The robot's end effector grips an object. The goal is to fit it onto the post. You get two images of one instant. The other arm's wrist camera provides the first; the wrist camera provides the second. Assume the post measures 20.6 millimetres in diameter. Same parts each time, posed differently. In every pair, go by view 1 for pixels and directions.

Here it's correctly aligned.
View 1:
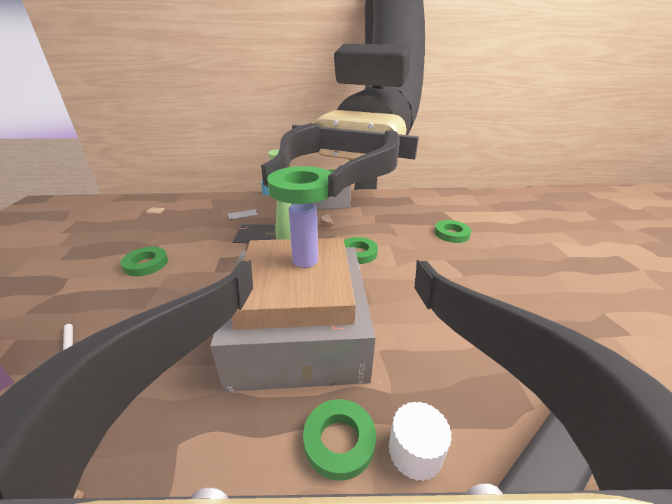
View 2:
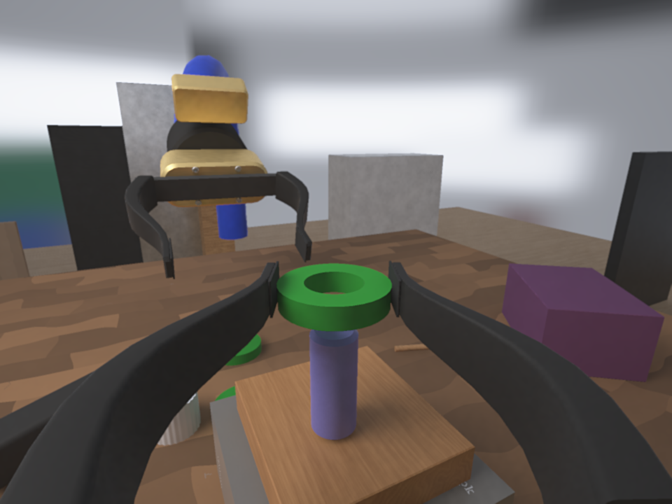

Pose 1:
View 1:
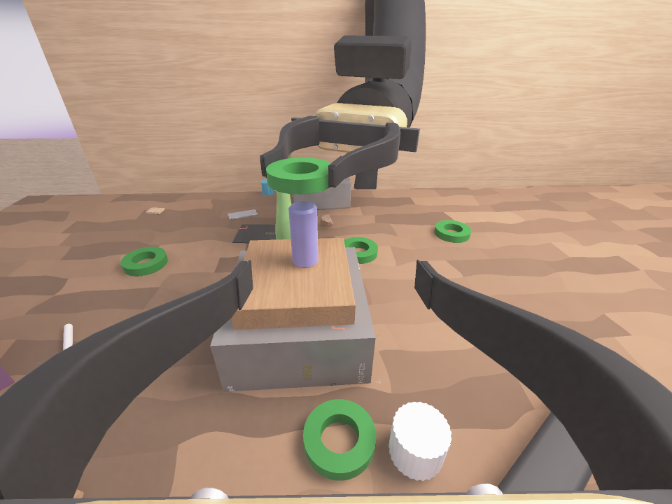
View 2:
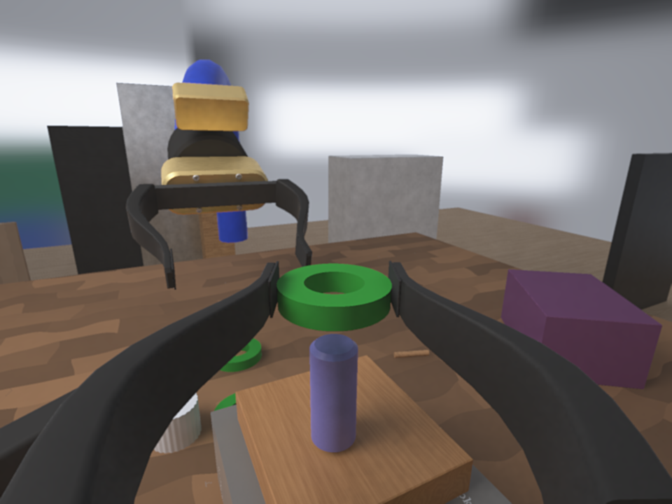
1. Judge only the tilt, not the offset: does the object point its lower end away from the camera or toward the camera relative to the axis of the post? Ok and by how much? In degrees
0°
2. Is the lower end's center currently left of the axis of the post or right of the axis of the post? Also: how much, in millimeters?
0.1 mm left
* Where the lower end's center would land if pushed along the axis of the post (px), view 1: (302, 205)
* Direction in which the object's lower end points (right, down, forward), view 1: [-0.01, 0.84, 0.54]

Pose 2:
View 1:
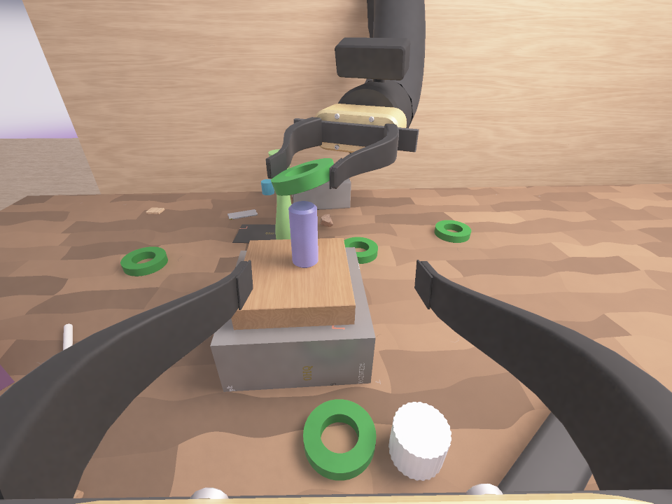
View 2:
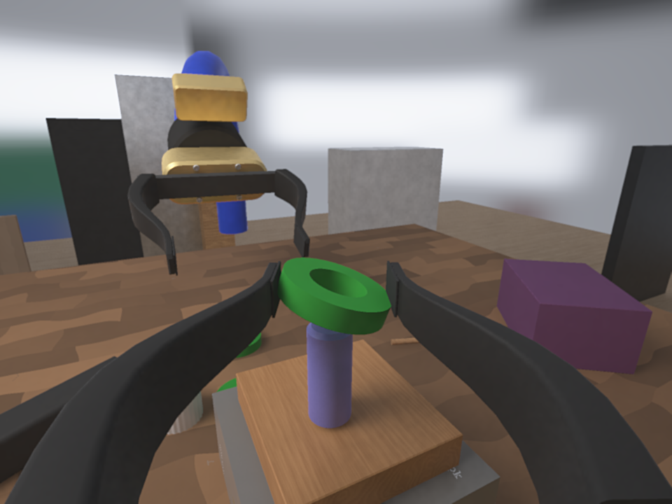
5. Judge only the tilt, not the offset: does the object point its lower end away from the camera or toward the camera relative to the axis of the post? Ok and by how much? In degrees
8° toward
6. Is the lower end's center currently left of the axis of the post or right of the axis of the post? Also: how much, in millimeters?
3.3 mm right
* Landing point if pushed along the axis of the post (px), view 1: (307, 201)
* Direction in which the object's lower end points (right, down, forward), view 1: [0.29, 0.85, 0.44]

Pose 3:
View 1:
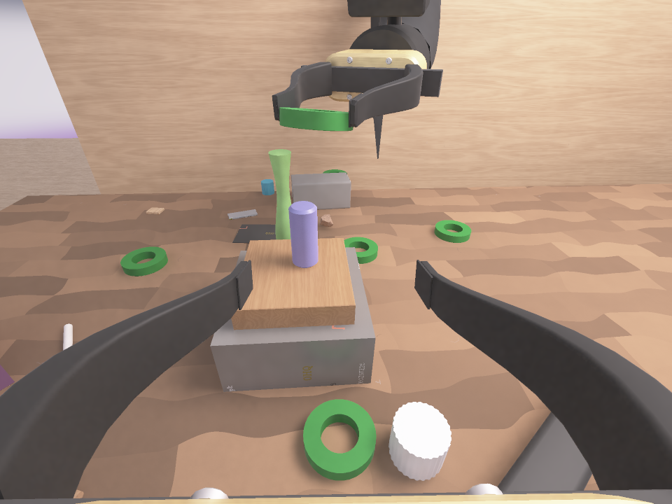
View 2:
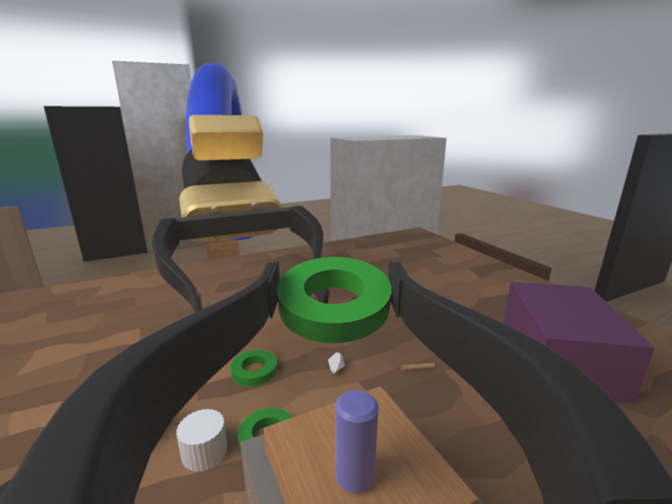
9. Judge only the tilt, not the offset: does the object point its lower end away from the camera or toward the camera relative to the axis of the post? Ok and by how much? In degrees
8° toward
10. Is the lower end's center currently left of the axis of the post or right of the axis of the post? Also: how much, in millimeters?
11.2 mm right
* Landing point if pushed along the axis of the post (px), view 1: (318, 206)
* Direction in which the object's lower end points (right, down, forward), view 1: [-0.07, 0.90, 0.42]

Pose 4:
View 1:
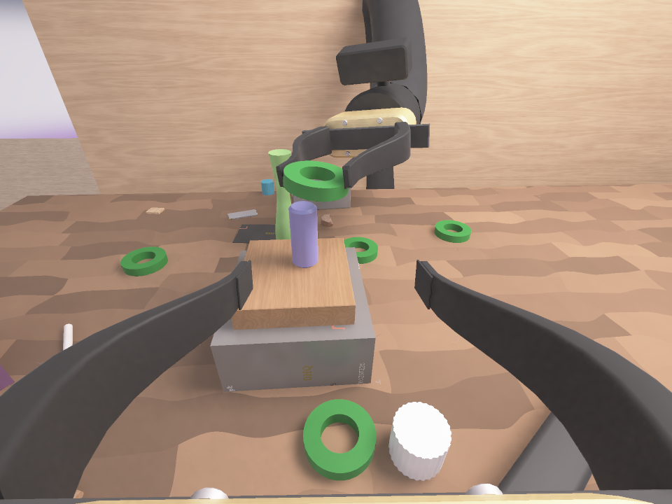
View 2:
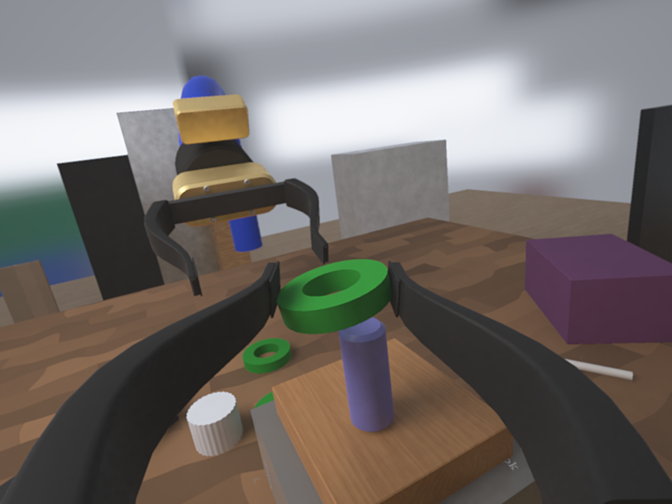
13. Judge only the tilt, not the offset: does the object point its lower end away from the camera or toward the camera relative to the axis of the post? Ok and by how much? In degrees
3° away
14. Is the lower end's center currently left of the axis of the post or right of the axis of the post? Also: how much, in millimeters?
10.0 mm right
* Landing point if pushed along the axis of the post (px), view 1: (316, 204)
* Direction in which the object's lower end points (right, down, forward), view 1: [-0.14, 0.81, 0.58]
